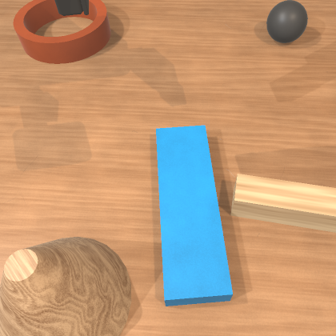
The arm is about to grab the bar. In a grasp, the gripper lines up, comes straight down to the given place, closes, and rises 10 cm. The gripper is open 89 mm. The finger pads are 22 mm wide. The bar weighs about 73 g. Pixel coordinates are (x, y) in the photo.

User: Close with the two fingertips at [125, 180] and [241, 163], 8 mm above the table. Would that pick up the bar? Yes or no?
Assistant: Yes
